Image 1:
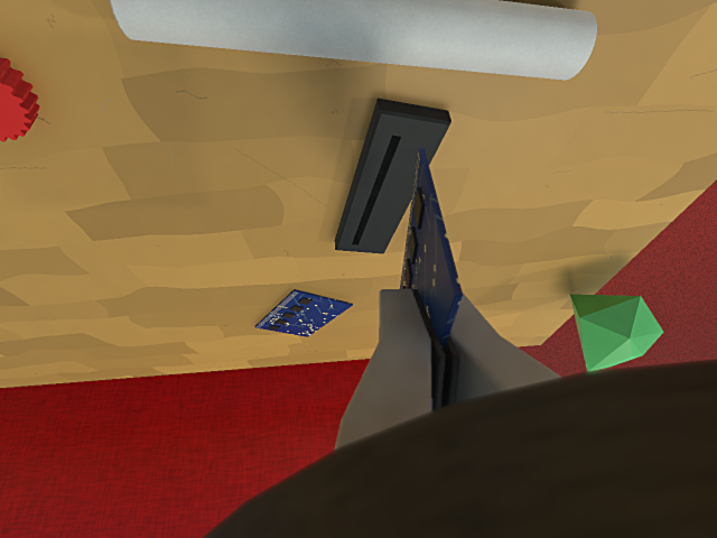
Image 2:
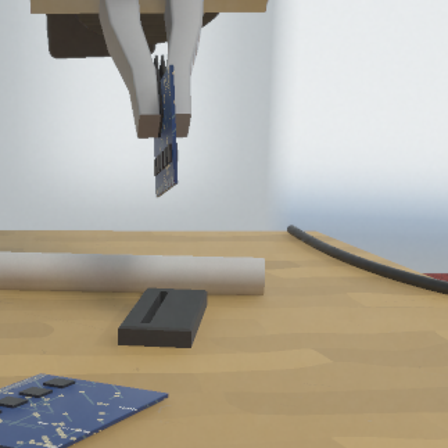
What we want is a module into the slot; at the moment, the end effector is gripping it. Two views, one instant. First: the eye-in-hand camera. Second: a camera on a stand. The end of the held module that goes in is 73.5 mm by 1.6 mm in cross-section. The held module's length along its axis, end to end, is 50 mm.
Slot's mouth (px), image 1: [372, 199]
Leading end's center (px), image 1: [407, 243]
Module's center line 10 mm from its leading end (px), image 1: [411, 265]
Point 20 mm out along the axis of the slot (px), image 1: [375, 233]
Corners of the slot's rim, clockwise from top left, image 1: [392, 135], [401, 136], [358, 245], [351, 244]
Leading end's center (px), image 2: [166, 191]
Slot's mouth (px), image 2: [155, 306]
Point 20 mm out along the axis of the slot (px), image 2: [156, 261]
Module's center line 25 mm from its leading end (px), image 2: [164, 136]
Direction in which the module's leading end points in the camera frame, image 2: [0.04, 1.00, 0.04]
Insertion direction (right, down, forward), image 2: [-0.02, 0.98, 0.20]
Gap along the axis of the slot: 47.7 mm
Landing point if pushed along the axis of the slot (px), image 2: [163, 294]
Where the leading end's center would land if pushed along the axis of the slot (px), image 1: [392, 149]
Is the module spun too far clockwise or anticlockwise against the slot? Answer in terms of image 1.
anticlockwise
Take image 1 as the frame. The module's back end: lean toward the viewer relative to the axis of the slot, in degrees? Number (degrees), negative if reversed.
10
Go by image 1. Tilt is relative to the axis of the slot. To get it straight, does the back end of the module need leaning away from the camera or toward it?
Away from the camera
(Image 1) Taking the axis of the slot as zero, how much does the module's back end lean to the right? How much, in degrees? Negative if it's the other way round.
-1
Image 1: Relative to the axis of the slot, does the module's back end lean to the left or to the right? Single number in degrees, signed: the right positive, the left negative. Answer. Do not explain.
-1
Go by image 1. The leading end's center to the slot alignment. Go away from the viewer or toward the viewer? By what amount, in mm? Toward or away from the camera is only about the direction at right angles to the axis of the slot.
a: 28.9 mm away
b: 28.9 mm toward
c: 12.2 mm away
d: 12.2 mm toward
a
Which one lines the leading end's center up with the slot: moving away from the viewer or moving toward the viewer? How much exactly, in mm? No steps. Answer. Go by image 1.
28.9 mm away
